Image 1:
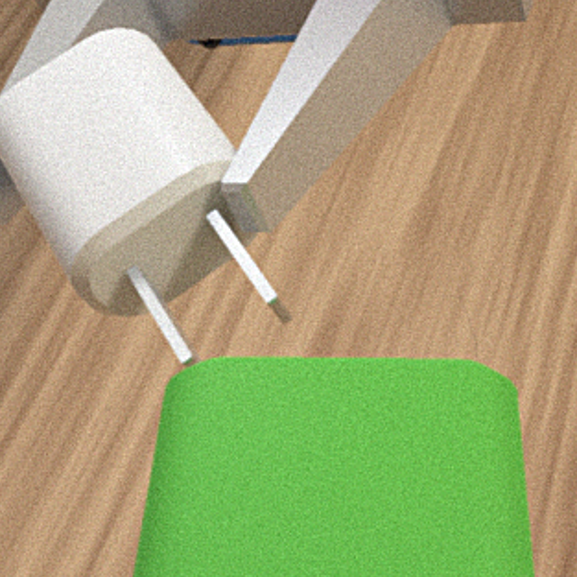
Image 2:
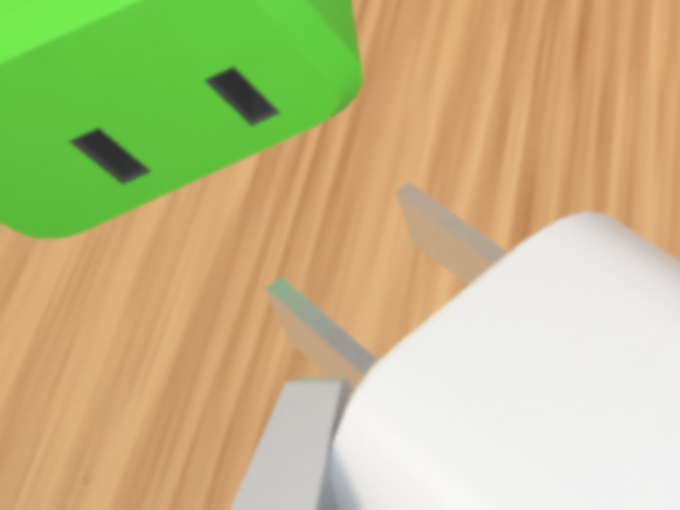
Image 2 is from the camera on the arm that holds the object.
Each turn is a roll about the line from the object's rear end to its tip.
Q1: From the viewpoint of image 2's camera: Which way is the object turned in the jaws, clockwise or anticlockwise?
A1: Anticlockwise
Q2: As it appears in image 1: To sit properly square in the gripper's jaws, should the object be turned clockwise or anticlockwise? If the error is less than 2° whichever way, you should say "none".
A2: Anticlockwise
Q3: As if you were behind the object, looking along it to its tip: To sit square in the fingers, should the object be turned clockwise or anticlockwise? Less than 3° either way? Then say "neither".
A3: Clockwise
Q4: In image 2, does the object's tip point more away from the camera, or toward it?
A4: Away
